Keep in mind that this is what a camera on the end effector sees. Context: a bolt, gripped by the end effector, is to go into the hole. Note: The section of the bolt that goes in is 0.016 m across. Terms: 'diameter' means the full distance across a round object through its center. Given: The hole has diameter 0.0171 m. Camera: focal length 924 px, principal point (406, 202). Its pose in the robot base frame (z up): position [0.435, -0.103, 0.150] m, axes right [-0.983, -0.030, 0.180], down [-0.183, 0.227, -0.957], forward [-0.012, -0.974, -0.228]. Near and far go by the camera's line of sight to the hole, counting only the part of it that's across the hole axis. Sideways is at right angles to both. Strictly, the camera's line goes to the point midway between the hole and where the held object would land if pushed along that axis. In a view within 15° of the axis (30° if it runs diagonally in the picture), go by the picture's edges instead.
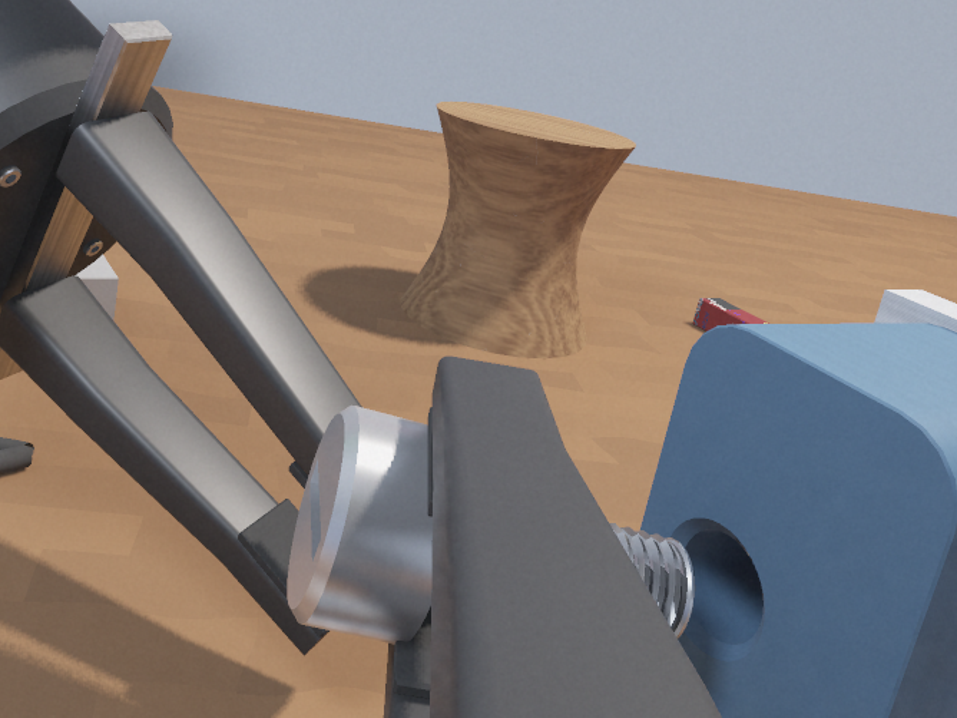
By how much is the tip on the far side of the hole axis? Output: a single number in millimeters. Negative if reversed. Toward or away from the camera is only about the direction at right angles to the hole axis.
0.1
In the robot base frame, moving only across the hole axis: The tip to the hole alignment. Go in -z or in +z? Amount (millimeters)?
0.3 mm -z
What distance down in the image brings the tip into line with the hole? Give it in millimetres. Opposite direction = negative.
0.5
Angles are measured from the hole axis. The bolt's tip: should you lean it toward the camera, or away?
away
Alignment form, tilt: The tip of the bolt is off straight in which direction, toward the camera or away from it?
The tip is off straight by 8.6° toward the camera.
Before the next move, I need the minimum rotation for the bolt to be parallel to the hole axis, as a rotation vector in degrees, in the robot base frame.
[-4, 8, 20]
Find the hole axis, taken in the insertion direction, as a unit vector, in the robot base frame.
[-0.89, -0.47, 0.00]
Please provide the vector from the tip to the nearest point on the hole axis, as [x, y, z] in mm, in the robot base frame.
[-0.2, 0.4, -0.3]
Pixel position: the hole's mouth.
(710, 587)
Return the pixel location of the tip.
(668, 592)
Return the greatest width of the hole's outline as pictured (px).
120
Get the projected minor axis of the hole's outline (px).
75
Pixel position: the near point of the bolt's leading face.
(695, 584)
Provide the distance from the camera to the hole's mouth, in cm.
16.6 cm
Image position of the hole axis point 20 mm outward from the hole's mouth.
(612, 606)
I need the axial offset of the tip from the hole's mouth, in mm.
8.5
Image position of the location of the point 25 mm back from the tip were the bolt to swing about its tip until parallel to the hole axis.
(536, 616)
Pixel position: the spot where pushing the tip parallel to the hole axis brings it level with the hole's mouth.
(709, 584)
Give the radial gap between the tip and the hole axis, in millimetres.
0.5
